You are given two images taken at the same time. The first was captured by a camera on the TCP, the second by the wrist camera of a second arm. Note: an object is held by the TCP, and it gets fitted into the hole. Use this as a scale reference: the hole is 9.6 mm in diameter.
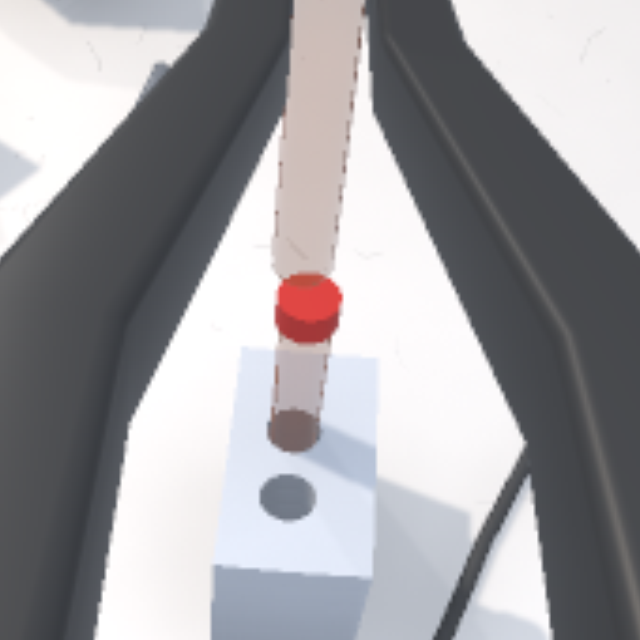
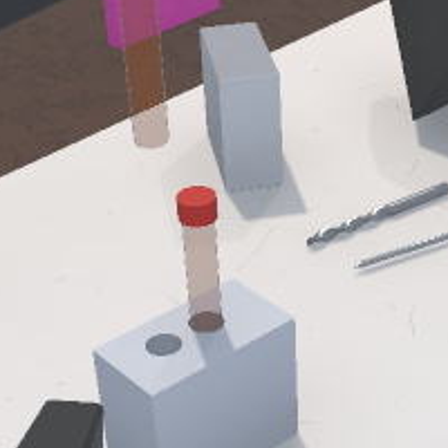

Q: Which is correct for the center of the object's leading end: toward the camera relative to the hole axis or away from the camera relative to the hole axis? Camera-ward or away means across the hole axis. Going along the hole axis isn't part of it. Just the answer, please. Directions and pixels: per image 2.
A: Away
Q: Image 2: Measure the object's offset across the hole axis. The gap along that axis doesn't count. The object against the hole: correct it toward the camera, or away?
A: toward the camera
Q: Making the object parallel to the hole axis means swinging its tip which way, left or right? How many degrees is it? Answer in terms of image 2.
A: 0°
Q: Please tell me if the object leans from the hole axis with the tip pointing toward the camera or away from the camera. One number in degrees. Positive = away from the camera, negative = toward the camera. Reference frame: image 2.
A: 0
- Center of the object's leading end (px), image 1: (302, 266)
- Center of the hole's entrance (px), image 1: (288, 497)
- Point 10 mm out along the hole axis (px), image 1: (291, 467)
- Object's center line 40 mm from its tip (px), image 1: (325, 37)
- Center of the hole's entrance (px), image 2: (163, 344)
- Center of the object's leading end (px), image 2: (151, 141)
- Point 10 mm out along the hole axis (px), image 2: (160, 313)
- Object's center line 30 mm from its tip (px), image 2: (139, 19)
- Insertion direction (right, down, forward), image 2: [0.04, 0.81, 0.58]
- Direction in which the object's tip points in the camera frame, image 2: [0.04, 0.81, 0.58]
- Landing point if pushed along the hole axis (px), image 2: (171, 335)
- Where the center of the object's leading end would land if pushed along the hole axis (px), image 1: (279, 477)
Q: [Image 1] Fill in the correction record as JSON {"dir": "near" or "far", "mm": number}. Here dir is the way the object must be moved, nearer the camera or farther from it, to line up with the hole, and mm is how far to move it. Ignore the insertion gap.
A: {"dir": "near", "mm": 4}
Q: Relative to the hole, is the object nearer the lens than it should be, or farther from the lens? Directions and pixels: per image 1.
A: Farther
